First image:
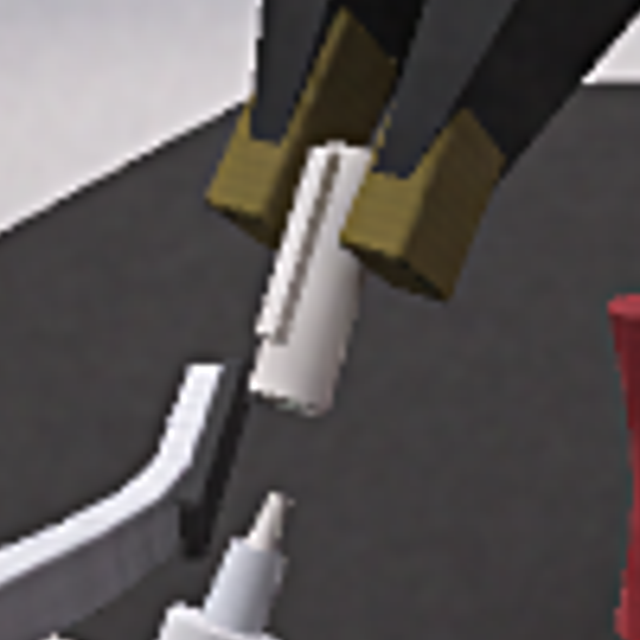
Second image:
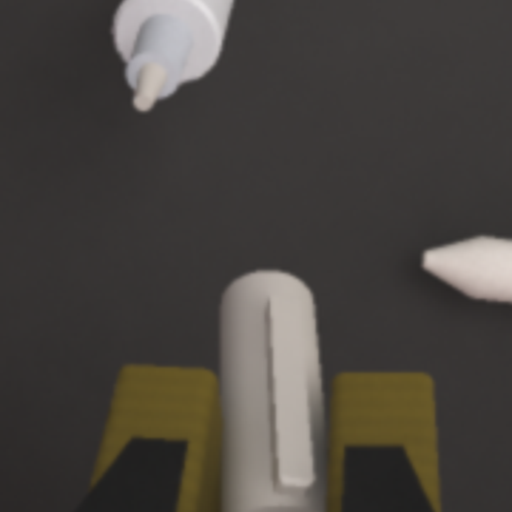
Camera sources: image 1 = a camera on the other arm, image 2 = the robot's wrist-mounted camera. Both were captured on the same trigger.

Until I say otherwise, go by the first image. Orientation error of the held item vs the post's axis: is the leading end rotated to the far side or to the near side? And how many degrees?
near side, 3 deg

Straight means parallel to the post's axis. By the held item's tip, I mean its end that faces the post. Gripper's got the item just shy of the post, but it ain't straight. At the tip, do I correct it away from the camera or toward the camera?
Away

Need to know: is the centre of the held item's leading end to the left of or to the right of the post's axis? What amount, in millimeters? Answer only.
left, 3 mm

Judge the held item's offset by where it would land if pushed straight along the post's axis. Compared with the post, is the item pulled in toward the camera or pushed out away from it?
Pushed out

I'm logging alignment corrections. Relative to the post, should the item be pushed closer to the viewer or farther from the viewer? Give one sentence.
It should be pushed closer to the viewer.

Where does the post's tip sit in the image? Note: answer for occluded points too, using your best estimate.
(281,496)

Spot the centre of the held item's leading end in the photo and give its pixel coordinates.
(286,405)

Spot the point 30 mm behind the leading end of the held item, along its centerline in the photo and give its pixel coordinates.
(351,184)

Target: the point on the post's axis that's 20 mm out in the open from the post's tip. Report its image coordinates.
(347,327)

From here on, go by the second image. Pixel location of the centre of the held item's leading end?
(267,304)

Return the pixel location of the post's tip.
(143,102)

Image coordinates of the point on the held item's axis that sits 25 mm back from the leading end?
(275,470)

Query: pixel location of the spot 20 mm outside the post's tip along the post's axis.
(106,207)

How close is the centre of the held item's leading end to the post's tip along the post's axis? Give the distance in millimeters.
11 mm

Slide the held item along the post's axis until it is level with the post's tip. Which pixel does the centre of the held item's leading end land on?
(274,245)

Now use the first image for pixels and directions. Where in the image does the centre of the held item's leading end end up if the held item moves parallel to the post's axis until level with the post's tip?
(255,484)
